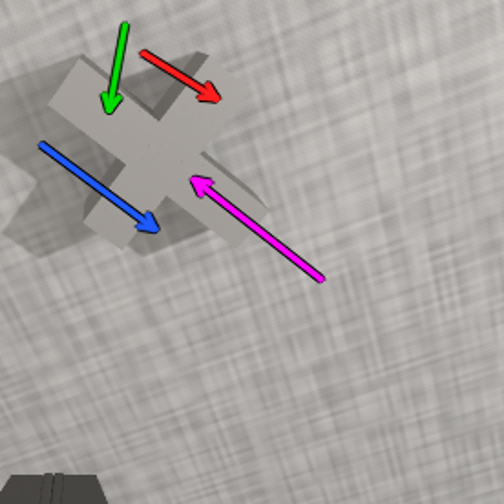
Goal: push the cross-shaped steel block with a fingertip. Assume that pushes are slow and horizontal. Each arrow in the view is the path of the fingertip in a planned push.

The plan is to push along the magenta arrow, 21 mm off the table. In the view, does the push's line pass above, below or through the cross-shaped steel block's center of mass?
Through it

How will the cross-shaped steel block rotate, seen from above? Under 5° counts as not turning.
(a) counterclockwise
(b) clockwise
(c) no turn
c
